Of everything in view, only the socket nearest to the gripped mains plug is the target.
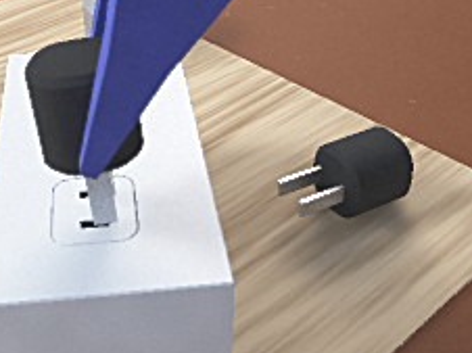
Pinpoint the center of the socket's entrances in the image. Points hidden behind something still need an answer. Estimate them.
(94, 208)

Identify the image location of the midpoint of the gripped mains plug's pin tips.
(105, 209)

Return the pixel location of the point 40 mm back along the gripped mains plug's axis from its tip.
(80, 75)

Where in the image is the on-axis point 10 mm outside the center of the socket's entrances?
(91, 178)

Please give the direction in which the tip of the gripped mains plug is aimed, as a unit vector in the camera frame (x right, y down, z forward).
[0.10, 0.87, 0.49]

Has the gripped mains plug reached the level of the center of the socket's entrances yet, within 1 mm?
yes

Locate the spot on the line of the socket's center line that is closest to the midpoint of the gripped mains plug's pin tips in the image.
(94, 205)

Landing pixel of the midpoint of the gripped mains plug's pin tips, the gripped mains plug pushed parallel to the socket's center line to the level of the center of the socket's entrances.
(105, 211)

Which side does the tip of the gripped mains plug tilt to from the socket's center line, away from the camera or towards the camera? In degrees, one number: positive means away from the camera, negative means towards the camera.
-4

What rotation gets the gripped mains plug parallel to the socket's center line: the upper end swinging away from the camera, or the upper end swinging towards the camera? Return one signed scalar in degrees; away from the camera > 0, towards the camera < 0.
-4

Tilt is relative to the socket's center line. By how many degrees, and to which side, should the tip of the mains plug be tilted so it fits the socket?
5° to the left

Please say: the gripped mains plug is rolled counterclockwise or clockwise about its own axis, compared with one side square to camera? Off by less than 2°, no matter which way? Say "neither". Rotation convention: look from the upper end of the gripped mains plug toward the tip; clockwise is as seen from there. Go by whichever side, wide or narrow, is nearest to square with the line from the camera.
clockwise
